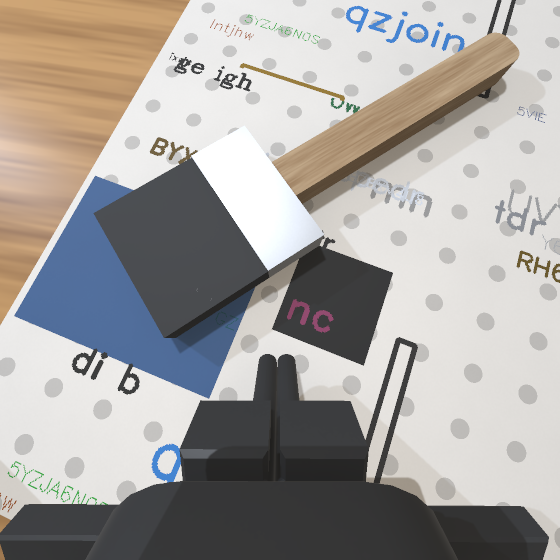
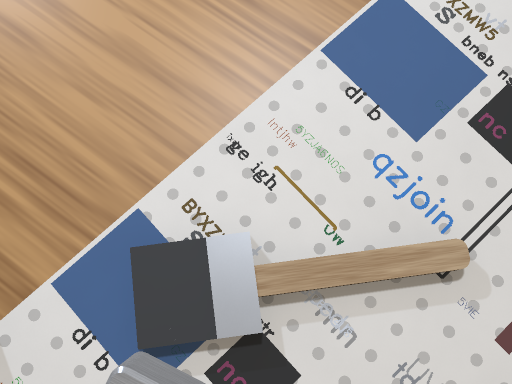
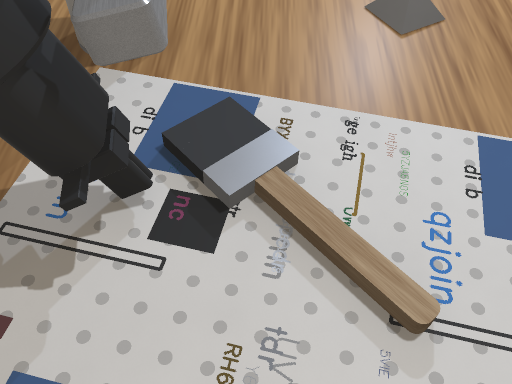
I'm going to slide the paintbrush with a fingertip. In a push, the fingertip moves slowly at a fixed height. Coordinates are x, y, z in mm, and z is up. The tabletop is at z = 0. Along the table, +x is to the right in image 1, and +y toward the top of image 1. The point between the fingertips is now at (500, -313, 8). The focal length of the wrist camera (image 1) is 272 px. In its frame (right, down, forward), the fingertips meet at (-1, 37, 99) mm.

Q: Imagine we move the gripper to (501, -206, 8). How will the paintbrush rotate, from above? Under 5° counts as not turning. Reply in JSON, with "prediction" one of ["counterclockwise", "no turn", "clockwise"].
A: {"prediction": "clockwise"}
